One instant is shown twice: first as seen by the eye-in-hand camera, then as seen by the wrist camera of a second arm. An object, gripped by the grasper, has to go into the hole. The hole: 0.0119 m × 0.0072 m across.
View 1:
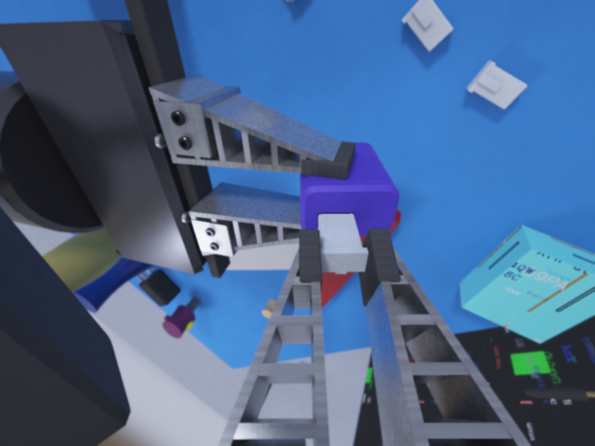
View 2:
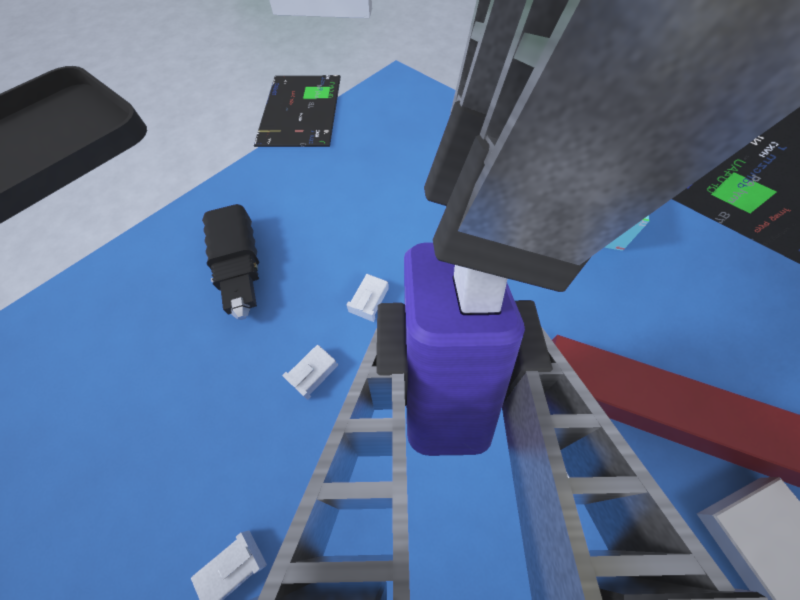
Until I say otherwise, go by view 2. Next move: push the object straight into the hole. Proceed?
Yes. It's lined up and straight, so slide it straight in.

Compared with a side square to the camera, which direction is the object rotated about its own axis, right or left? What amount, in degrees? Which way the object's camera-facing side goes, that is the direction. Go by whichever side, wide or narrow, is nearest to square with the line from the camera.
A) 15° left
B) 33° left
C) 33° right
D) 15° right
D
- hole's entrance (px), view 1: (335, 221)
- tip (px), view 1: (335, 221)
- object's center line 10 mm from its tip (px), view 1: (339, 241)
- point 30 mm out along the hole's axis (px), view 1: (349, 295)
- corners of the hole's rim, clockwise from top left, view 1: (317, 212), (354, 212), (352, 229), (317, 230)
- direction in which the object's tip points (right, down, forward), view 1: [0.00, -0.60, 0.80]
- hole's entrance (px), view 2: (475, 293)
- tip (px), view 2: (475, 292)
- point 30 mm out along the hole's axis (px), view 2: (503, 113)
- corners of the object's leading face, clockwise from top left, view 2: (453, 275), (487, 274), (501, 313), (461, 314)
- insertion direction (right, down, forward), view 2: [0.01, 0.77, 0.64]
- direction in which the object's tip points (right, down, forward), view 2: [0.01, 0.77, 0.64]
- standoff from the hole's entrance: 0.1 mm
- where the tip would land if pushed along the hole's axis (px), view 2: (475, 293)
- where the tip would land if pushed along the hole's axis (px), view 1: (335, 221)
